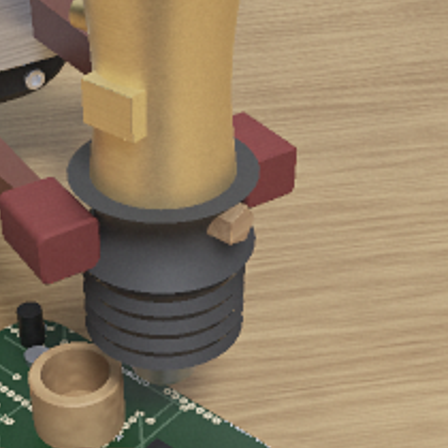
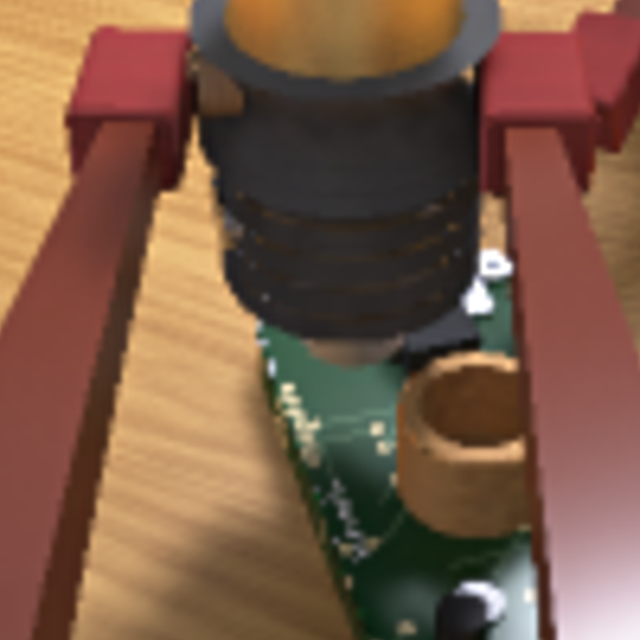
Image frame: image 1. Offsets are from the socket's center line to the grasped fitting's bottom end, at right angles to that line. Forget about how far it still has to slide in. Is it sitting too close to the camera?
Yes
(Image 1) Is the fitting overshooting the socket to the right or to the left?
right
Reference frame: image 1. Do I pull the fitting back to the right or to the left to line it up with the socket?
left
